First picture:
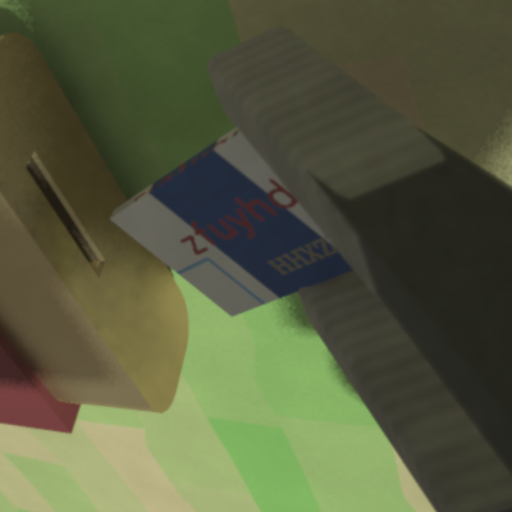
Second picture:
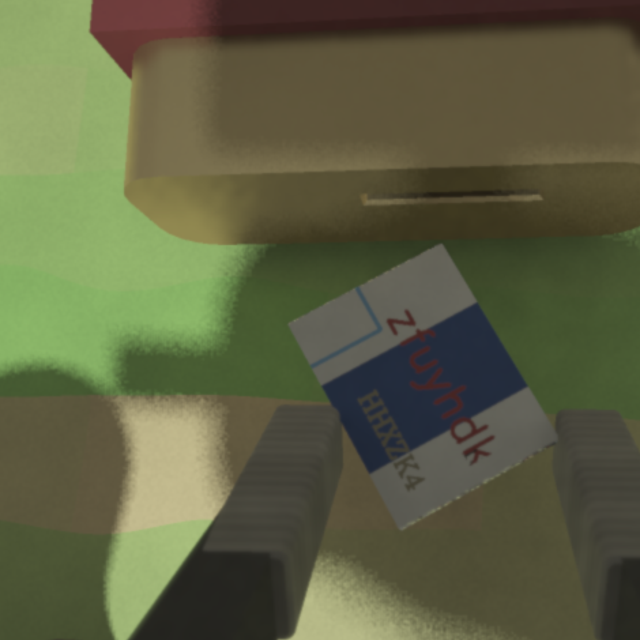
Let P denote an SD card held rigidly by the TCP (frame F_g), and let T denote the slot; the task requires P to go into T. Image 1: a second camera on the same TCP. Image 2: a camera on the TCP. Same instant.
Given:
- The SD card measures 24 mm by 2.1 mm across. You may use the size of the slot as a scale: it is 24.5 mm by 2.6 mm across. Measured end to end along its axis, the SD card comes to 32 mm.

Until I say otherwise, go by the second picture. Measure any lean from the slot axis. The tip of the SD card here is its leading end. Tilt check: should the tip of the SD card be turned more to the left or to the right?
right
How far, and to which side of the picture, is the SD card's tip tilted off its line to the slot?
29° to the left
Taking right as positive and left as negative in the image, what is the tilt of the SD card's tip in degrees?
-29°
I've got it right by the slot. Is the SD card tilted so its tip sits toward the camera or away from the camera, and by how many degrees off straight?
Tip away from the camera, 6°
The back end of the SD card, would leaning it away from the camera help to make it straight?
Yes
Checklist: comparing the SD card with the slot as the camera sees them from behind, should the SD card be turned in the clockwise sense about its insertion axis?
No
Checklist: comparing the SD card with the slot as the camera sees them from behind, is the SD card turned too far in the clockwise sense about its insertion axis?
Yes
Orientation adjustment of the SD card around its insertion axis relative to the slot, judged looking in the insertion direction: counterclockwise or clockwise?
counterclockwise
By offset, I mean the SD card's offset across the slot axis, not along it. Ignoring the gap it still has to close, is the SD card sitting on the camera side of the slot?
No
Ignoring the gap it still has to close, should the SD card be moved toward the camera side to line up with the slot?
Yes
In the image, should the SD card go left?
No
